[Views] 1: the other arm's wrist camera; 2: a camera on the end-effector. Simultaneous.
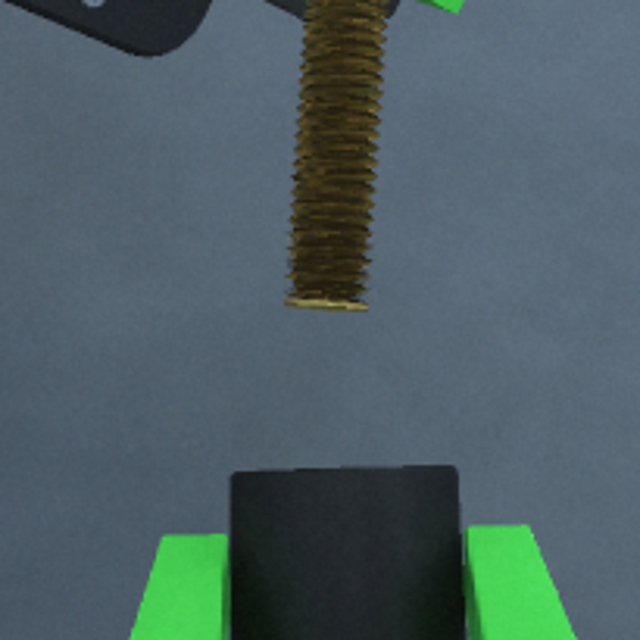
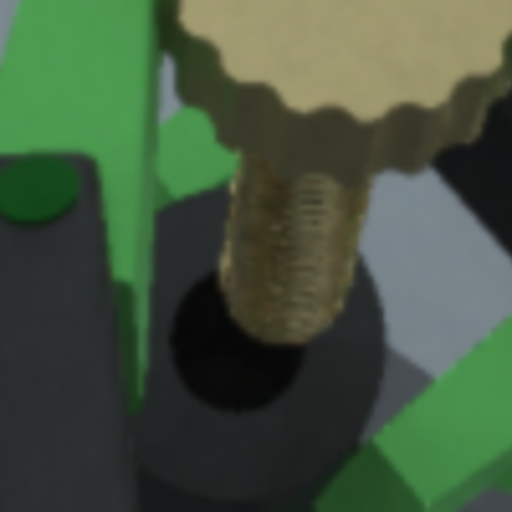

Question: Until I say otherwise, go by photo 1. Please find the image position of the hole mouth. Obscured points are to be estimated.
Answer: (343, 469)
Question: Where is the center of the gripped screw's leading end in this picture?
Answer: (325, 309)
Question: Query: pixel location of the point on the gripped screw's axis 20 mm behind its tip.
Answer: (337, 132)
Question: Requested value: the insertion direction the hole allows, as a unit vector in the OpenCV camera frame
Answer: [0.03, 0.96, -0.27]
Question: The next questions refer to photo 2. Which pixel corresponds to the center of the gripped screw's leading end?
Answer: (284, 281)
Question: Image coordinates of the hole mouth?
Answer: (238, 338)
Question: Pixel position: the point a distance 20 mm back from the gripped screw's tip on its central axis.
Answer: (306, 168)
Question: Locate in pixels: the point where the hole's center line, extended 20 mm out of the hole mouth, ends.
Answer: (255, 272)
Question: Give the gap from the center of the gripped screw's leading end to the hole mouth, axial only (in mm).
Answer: 17.2 mm
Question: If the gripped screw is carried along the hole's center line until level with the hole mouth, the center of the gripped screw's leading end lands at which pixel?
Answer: (268, 336)
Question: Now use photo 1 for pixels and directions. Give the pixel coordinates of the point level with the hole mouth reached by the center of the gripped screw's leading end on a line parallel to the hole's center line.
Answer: (329, 469)
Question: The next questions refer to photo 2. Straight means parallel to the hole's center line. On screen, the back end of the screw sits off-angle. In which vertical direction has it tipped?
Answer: Up
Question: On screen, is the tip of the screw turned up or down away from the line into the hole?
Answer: down
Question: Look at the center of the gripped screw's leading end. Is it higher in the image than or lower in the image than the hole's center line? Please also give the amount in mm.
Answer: Higher, 0.2 mm
